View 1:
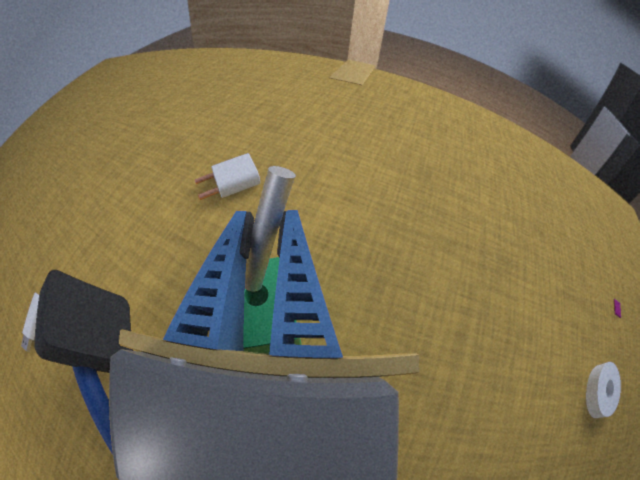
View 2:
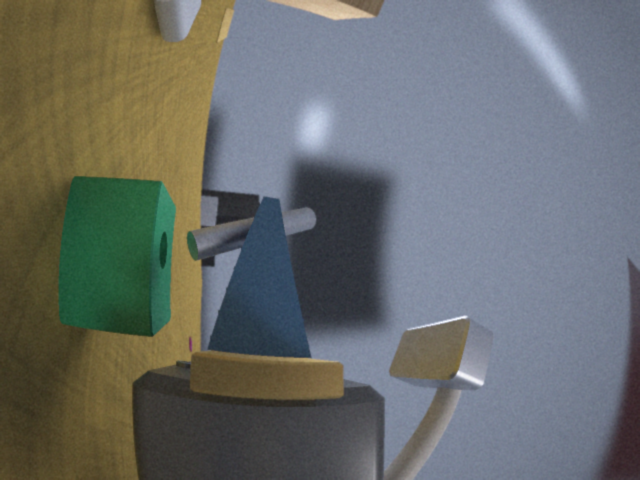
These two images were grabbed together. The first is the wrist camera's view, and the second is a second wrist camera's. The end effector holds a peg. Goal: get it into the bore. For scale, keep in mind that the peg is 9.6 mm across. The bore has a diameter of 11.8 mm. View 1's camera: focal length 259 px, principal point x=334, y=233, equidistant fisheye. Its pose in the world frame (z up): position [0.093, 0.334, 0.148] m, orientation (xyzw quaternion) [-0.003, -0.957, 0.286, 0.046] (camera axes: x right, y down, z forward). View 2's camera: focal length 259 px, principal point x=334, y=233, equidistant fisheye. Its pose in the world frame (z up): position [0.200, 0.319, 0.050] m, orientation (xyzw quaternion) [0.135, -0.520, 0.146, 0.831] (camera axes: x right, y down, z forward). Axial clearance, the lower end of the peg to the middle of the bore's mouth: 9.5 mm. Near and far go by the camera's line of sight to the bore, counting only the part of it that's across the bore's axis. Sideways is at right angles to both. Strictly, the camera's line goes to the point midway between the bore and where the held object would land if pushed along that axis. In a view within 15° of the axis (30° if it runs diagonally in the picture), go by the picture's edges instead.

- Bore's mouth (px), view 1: x=256, y=294
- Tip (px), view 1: x=251, y=283
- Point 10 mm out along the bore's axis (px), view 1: x=252, y=286
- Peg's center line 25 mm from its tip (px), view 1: x=262, y=239
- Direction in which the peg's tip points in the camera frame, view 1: [-0.36, 0.81, 0.47]
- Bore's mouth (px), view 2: x=163, y=250
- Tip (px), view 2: x=192, y=246
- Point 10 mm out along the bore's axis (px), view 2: x=193, y=252
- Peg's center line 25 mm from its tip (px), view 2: x=254, y=230
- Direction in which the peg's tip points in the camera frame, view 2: [-0.61, 0.20, -0.76]
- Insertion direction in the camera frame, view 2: [-0.90, -0.07, -0.42]
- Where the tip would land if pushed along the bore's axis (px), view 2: x=163, y=244
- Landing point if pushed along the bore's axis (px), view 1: x=255, y=290
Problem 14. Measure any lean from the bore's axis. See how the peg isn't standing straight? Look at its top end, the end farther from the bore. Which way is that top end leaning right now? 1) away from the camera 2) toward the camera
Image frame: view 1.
1
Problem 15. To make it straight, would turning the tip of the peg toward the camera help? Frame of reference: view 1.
No
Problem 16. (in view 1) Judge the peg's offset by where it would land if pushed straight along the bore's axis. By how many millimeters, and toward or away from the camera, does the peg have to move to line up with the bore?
1.9 mm toward the camera.
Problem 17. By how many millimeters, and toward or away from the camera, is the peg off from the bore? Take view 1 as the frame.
1.9 mm away from the camera.
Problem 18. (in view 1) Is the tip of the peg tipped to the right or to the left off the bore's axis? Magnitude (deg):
Left, 28 deg
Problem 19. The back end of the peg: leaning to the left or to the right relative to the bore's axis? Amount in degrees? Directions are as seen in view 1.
Right, 28 deg
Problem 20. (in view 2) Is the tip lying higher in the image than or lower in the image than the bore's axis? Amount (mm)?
Higher, 2.0 mm
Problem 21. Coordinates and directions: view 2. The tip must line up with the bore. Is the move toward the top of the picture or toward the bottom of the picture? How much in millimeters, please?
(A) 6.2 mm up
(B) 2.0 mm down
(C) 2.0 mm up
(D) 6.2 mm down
B
